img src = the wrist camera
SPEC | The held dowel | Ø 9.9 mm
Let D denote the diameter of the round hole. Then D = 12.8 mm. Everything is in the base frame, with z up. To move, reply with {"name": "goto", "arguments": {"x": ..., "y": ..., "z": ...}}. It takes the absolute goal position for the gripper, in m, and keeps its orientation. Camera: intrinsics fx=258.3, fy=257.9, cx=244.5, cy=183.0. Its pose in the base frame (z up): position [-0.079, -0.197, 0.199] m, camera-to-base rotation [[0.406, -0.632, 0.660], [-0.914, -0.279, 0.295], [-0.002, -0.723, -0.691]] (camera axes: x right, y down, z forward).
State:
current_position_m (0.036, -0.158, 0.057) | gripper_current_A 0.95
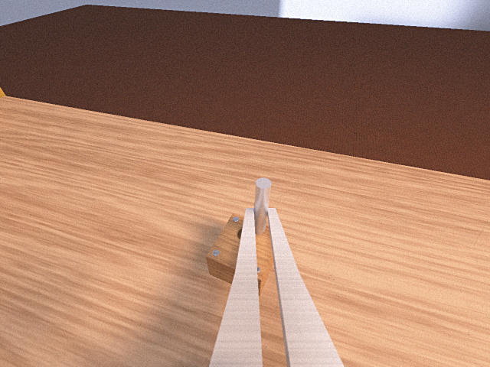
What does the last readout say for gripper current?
0.95 A
